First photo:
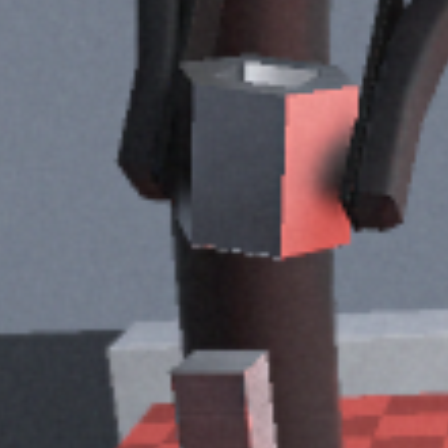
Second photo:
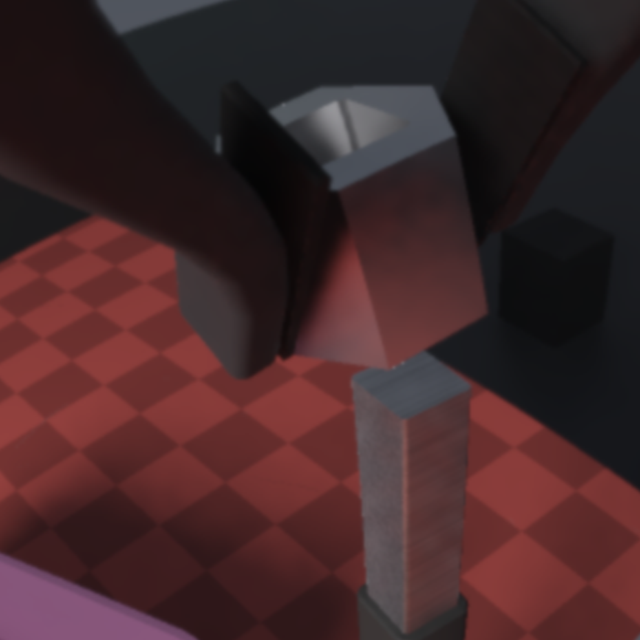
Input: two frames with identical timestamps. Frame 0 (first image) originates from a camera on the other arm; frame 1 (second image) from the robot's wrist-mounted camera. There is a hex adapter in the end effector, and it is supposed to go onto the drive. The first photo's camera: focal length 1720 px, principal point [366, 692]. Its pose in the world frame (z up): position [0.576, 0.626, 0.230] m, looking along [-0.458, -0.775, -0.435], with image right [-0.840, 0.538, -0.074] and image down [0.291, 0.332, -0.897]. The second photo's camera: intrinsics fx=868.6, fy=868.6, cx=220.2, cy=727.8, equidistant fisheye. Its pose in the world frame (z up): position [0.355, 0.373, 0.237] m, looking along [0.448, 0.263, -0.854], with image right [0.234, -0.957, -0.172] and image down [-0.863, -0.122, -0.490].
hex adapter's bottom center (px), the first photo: [261, 231]
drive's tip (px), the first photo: [218, 361]
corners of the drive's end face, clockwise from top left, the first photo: [167, 372], [194, 350], [268, 350], [244, 372]
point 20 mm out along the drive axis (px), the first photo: [204, 234]
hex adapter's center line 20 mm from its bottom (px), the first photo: [266, 99]
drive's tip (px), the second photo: [411, 381]
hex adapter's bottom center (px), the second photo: [377, 299]
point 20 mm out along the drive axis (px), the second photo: [406, 262]
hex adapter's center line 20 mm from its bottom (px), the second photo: [336, 159]
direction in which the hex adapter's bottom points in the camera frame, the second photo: [0.33, 0.44, 0.84]
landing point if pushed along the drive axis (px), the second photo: [384, 417]
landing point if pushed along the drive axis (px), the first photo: [274, 353]
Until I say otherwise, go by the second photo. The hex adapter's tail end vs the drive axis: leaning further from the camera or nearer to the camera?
nearer
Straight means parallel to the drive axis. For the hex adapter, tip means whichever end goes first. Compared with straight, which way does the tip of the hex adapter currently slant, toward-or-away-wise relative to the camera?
Away from the camera
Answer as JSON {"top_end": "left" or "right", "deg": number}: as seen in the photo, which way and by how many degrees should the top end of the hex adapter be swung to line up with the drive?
{"top_end": "right", "deg": 8.9}
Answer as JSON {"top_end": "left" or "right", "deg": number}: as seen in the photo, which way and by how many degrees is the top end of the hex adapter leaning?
{"top_end": "left", "deg": 8.9}
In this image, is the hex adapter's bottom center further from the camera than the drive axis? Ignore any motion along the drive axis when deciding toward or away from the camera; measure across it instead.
no
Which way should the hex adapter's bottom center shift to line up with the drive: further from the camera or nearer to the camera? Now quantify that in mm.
further, 8.1 mm
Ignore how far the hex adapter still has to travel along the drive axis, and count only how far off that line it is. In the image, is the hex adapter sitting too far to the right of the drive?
No
